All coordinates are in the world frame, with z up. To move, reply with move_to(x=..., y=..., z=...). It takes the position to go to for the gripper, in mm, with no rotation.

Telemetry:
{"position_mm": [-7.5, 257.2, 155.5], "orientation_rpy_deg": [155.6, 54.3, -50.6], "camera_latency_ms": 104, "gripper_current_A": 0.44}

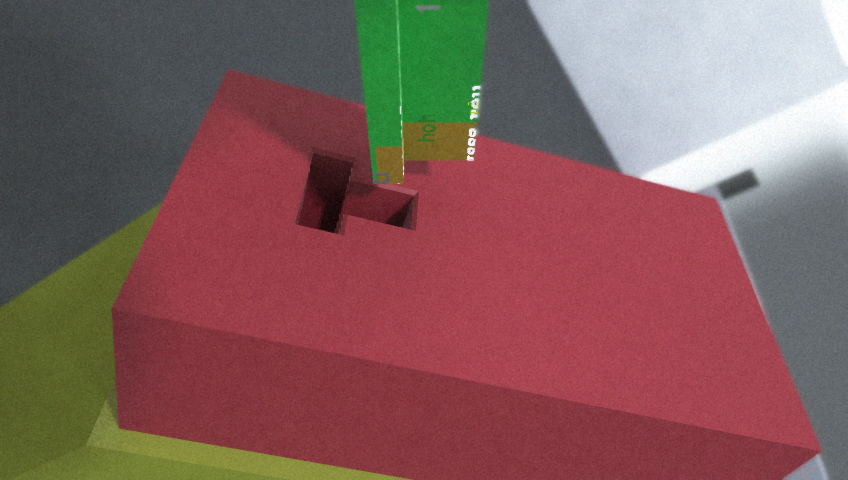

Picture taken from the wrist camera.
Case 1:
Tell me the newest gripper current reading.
0.44 A

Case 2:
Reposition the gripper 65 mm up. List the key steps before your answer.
Now at [-7.5, 257.2, 155.5]
Move by [0.0, 0.0, 65.0]
x: -7.5 + 0.0 = -7.5
y: 257.2 + 0.0 = 257.2
z: 155.5 + 65.0 = 220.5
Answer: move_to(x=-7.5, y=257.2, z=220.5)
